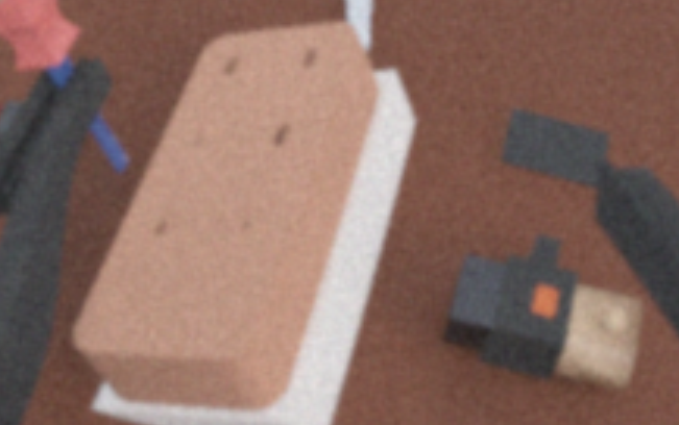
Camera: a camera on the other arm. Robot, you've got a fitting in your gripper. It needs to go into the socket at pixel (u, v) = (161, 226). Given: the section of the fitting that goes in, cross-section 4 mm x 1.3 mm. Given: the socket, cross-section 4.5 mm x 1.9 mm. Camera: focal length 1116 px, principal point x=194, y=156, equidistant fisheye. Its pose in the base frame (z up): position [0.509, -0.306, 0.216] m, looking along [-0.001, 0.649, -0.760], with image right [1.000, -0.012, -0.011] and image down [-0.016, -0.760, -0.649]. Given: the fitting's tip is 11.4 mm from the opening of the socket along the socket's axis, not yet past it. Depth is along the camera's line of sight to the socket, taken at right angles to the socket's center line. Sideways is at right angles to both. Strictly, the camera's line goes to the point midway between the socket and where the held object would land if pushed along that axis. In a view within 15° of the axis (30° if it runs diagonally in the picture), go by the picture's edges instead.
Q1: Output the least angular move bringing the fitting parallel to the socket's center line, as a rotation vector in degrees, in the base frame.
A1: [0, 0, 0]

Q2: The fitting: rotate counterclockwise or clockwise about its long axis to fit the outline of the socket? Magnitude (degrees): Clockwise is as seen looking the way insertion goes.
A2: Can't tell exactly from this view: probably between 16 deg clockwise and 43 deg counterclockwise. A closer look or another angle would help.

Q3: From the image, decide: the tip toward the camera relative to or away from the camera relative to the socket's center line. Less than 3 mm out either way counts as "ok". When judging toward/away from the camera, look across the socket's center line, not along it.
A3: Away

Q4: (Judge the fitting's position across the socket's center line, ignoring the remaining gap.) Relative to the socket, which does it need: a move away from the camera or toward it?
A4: toward

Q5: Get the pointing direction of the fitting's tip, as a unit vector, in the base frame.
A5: [0.39, -0.13, -0.91]

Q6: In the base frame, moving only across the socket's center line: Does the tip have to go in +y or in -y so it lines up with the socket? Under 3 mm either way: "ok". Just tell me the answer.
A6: -y

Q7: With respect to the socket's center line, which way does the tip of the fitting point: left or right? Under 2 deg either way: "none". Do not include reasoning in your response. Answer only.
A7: none

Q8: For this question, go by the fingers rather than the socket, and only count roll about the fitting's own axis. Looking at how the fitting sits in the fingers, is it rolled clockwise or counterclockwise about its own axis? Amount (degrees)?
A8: Can't tell exactly from this view: somewhere between 28 deg clockwise and 31 deg counterclockwise. I'd look again from closer, or from another side.

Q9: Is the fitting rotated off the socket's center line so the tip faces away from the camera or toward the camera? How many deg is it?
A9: 0 deg

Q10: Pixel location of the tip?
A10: x=123, y=165

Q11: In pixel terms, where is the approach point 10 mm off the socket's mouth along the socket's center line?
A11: x=140, y=193

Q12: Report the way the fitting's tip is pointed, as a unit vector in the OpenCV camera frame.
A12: [0.40, 0.69, 0.61]

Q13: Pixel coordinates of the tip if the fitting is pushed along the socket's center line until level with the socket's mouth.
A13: x=146, y=202

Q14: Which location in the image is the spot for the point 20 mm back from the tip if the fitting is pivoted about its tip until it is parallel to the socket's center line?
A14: x=78, y=95
